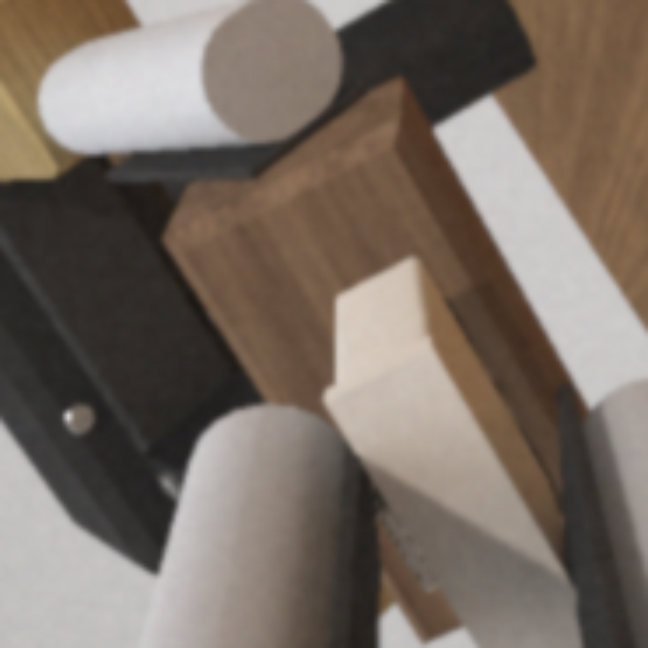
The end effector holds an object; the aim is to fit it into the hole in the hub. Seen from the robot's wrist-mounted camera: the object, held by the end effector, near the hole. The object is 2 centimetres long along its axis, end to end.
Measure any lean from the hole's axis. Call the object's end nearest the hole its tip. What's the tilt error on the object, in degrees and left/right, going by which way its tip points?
4° left
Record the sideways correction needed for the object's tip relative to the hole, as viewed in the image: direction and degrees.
Right, 4°
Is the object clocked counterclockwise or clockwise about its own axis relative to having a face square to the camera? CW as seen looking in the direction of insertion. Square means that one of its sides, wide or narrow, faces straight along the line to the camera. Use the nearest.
counterclockwise
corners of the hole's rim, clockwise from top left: (364, 334), (445, 294), (571, 511), (493, 546)
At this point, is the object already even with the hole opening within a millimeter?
no
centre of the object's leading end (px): (445, 394)
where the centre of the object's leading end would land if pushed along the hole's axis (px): (443, 352)
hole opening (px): (470, 424)
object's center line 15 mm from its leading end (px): (461, 484)
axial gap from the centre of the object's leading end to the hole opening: 8.0 mm
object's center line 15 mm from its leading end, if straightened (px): (449, 490)
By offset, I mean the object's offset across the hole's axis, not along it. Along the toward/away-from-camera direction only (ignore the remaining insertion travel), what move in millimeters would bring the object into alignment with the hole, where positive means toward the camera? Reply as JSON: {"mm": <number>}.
{"mm": -8.2}
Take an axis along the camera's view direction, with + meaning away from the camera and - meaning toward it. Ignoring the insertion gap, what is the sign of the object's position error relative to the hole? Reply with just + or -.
-
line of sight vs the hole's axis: 31°
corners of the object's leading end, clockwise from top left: (333, 297), (417, 253), (552, 486), (472, 526)
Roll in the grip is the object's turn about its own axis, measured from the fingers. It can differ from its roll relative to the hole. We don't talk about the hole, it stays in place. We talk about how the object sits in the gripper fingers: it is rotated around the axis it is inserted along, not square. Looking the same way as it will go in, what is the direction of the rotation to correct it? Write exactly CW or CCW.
CW
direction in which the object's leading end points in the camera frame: [-0.06, -0.25, 0.97]
